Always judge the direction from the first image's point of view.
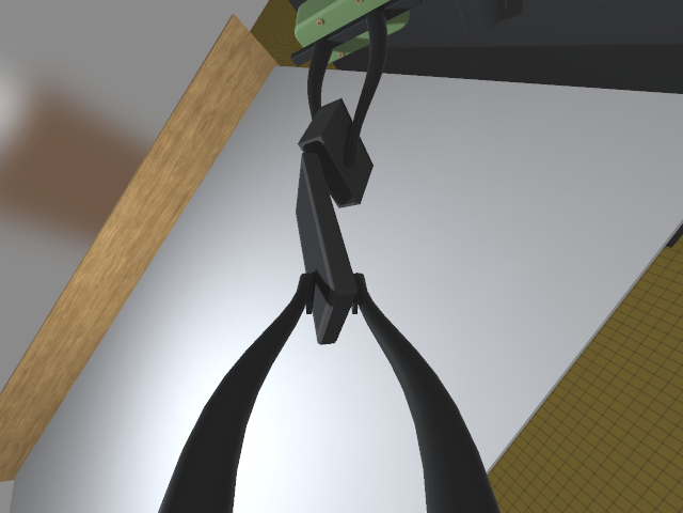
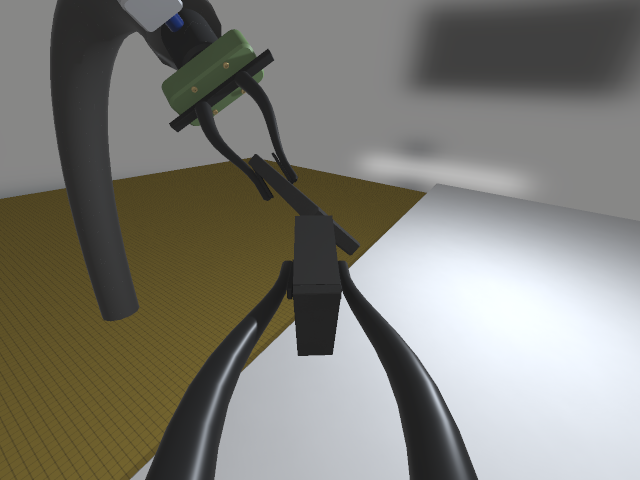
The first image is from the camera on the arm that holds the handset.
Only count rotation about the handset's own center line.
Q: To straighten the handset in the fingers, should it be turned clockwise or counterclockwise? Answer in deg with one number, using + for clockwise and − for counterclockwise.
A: -11
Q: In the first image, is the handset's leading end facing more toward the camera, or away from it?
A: away
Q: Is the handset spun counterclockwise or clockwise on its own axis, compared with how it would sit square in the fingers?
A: clockwise
